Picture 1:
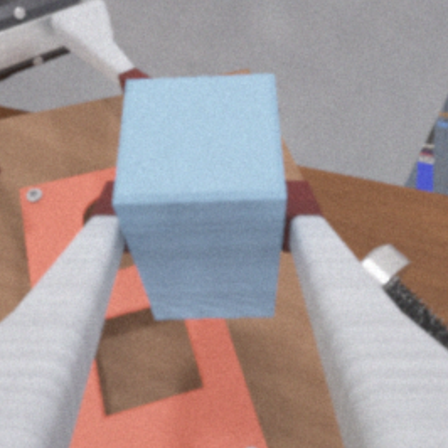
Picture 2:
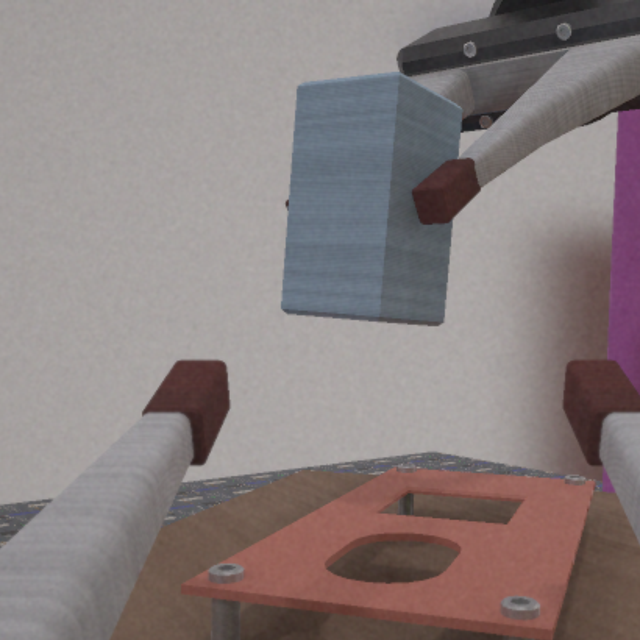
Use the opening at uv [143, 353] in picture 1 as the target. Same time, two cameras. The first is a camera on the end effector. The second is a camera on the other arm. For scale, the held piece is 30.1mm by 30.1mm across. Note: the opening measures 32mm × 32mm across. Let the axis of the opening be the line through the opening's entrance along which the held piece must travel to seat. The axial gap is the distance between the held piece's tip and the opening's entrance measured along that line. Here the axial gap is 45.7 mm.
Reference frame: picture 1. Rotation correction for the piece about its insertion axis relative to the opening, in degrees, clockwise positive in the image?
-16

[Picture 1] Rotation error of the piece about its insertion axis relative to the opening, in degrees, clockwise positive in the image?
+16

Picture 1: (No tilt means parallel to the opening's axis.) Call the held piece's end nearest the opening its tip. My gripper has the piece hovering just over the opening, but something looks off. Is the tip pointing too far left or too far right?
Too far right.

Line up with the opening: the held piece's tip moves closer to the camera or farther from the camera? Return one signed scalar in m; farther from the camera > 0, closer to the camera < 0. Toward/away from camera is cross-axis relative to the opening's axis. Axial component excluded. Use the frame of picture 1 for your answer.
-0.0045

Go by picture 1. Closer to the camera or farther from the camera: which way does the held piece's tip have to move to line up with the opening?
closer

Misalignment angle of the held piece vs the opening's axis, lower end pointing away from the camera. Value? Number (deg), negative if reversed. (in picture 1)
1

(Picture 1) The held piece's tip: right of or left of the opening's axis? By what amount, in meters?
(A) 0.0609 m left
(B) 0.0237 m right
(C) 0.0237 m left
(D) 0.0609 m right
B

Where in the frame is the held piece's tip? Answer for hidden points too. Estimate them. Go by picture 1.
(214, 266)

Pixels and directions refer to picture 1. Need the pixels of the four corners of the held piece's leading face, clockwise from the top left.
(165, 224), (262, 221), (268, 314), (161, 316)

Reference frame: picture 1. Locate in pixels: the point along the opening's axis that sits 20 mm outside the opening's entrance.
(137, 330)

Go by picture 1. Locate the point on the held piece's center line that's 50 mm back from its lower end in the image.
(201, 153)

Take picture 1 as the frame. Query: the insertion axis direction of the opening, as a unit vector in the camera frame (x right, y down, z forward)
[0.00, 0.58, 0.81]

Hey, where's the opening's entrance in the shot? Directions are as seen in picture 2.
(452, 503)

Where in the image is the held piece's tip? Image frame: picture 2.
(363, 320)

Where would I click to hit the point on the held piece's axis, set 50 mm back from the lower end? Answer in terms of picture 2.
(379, 122)

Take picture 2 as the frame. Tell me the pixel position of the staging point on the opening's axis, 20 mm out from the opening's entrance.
(454, 424)

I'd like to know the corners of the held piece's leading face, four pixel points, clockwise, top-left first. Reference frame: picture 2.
(287, 314), (352, 319), (437, 326), (377, 321)

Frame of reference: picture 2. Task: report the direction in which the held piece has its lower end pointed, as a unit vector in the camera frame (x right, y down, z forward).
[-0.08, 0.99, 0.07]

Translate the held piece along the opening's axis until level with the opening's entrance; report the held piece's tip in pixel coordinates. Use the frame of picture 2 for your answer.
(360, 496)

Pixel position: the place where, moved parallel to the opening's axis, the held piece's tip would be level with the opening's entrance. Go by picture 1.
(212, 330)
